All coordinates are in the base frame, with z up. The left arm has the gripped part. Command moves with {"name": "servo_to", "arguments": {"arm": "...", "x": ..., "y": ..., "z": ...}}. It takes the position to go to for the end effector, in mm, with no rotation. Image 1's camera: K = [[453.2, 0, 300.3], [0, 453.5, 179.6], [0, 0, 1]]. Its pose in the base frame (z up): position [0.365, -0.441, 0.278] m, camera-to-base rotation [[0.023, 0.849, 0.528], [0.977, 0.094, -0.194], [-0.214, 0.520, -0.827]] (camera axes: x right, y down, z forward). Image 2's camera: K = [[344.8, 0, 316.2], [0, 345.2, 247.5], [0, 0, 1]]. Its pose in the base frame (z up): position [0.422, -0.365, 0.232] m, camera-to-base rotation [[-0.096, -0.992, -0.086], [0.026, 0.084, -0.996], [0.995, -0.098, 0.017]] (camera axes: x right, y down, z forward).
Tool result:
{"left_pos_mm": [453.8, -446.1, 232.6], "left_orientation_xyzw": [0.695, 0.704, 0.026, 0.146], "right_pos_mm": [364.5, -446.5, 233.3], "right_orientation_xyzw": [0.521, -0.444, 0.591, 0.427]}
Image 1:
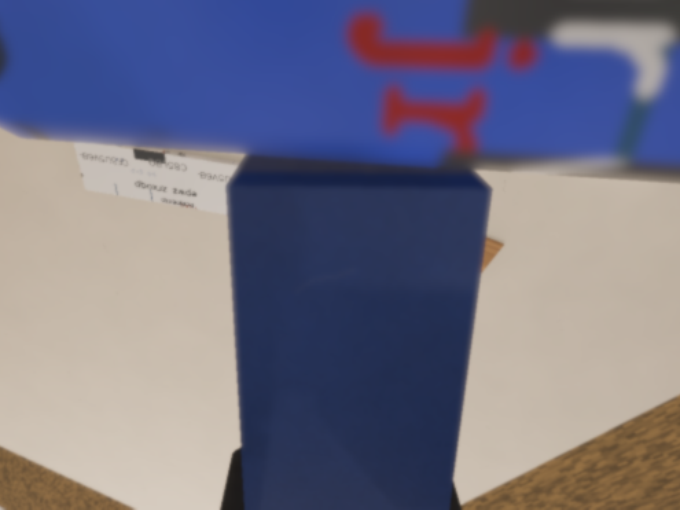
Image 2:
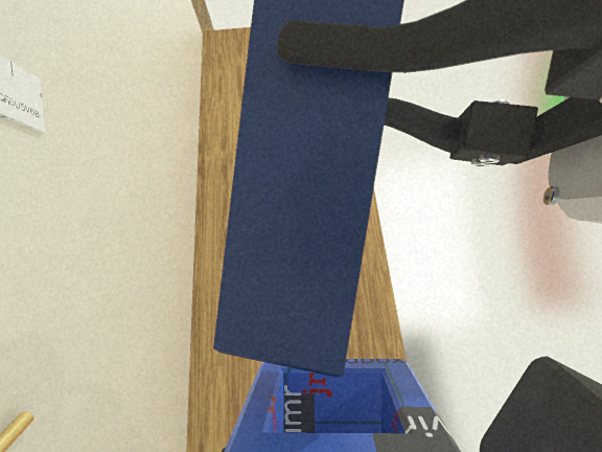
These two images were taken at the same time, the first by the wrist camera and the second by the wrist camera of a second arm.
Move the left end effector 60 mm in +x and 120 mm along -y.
{"name": "servo_to", "arguments": {"arm": "left", "x": 513.8, "y": -566.1, "z": 232.6}}
